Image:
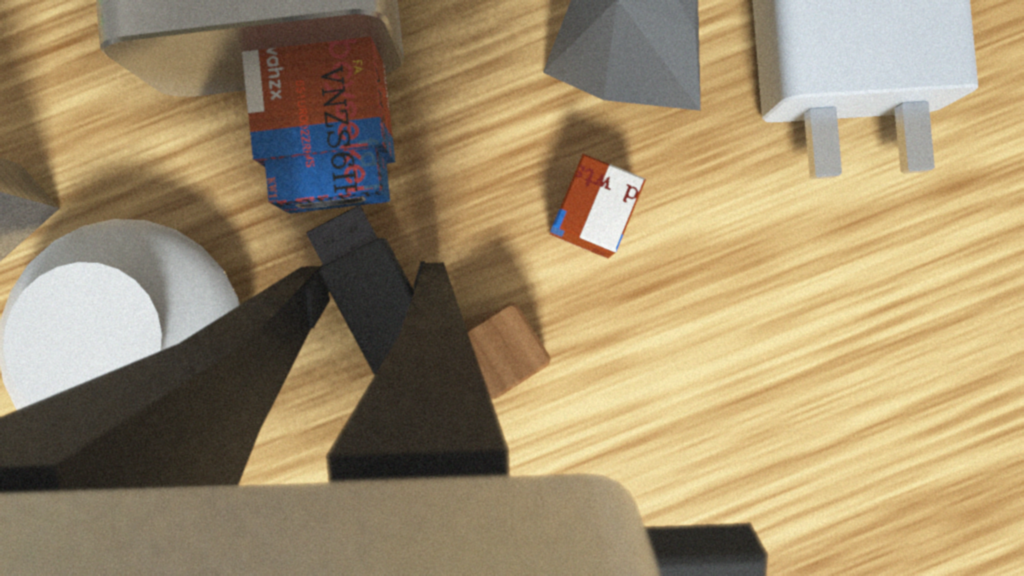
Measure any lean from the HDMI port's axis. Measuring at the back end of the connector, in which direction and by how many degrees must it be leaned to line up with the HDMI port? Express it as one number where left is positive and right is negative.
+22°
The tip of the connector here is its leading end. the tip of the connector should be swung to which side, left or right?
right
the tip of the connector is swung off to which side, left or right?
left
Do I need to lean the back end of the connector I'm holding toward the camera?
Yes.
